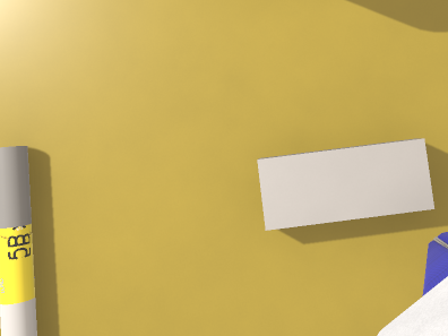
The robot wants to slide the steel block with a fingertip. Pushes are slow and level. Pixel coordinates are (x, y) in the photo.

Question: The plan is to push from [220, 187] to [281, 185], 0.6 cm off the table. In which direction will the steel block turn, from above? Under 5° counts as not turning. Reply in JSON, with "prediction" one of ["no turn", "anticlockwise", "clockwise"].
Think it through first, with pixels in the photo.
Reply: In the photo, it goes mostly right.
The center of mass is at [343, 182].
The push's line passes through the center of mass.
Pushing right, through the center of mass, slides it with almost no turn.
Answer: {"prediction": "no turn"}
